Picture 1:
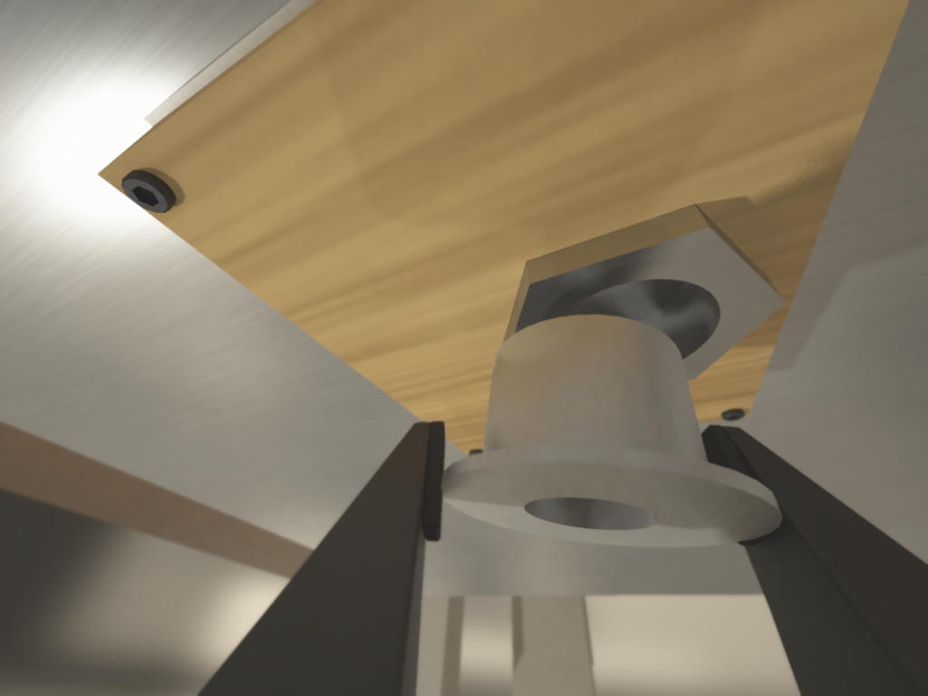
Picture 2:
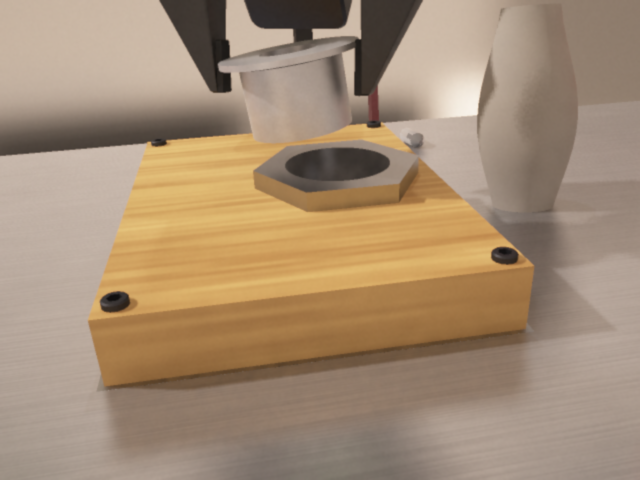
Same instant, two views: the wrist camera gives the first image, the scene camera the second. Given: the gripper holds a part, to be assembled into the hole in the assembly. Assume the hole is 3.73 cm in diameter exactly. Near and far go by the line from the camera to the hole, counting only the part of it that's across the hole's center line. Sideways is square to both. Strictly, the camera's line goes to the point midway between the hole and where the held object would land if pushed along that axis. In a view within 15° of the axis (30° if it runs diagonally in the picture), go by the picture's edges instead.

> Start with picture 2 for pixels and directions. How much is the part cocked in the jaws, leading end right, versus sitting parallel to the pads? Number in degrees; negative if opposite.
8
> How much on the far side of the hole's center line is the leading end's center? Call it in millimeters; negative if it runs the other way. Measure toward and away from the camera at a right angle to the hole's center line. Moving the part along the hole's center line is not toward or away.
6.9
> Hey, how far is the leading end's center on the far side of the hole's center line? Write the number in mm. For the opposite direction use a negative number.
6.9
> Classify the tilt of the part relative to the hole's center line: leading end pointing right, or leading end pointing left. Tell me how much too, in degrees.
8° right
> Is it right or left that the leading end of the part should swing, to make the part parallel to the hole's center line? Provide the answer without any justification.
left
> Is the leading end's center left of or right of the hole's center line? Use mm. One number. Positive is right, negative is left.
-11.9
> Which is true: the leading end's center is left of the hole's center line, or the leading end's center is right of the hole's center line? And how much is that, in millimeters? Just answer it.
11.9 mm left
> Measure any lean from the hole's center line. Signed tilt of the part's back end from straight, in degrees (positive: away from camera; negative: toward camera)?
+2°
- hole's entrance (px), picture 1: (626, 339)
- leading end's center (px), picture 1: (580, 373)
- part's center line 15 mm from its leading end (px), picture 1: (584, 443)
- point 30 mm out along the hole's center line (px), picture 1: (668, 471)
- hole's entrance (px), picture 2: (337, 162)
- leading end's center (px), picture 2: (302, 127)
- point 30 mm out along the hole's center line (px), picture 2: (335, 76)
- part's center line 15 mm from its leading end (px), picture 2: (294, 85)
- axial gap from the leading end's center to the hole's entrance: 11.3 mm
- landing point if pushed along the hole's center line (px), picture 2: (304, 158)
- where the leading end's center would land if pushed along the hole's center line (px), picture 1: (571, 329)
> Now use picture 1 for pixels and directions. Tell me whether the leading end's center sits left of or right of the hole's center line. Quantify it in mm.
10.6 mm left
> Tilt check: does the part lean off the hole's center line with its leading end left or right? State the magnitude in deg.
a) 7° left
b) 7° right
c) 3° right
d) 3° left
b
